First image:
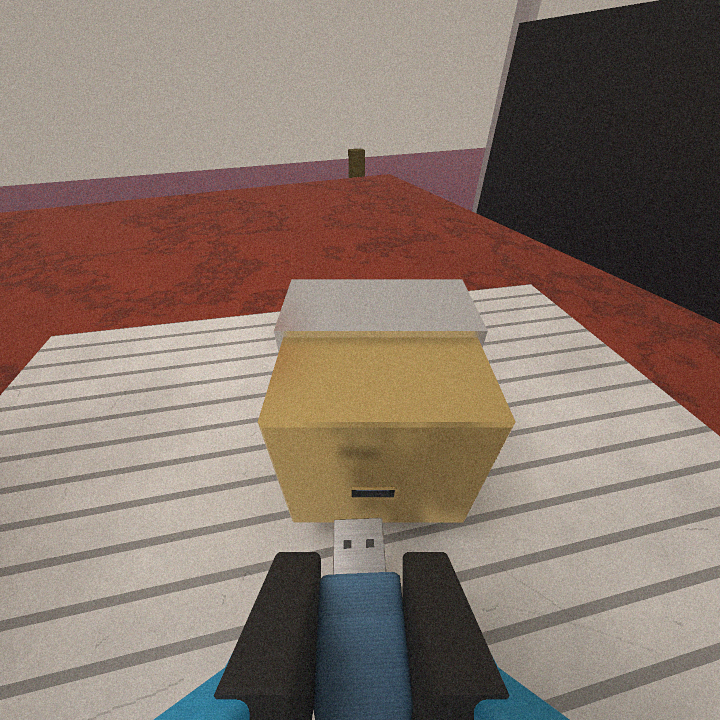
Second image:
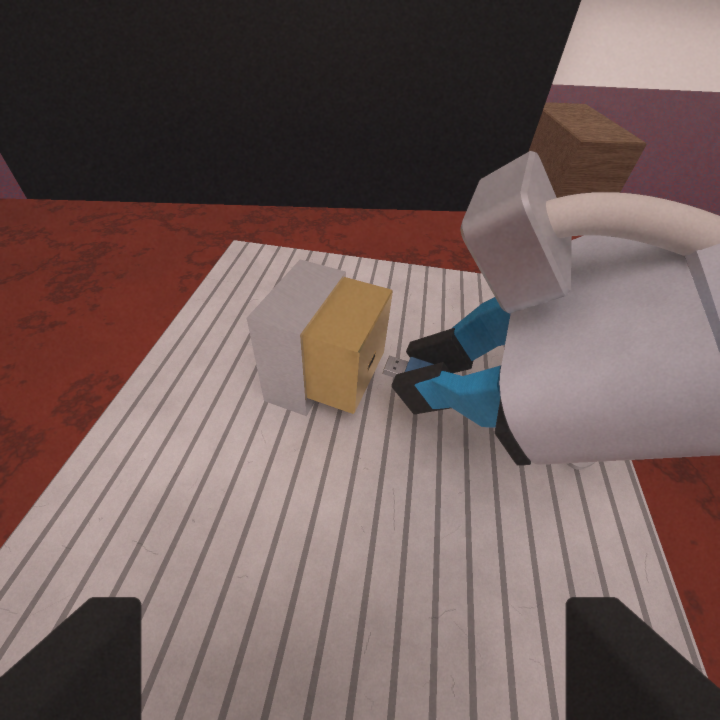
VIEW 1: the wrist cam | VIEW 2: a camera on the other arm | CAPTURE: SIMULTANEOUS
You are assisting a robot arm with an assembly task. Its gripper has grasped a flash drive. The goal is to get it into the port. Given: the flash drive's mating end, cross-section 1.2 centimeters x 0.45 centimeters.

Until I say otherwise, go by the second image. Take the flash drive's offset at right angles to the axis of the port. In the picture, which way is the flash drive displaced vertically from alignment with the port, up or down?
Up

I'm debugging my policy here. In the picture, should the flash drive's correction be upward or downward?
Downward

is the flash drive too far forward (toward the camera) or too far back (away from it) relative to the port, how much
too far forward, 7.0 mm

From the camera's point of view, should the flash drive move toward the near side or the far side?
Toward the far side.

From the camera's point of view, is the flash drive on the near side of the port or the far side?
The near side.

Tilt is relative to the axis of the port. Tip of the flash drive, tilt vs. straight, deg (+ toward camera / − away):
5°

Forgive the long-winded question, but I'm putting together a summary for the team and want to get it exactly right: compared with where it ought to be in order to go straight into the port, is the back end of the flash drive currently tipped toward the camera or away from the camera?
Away
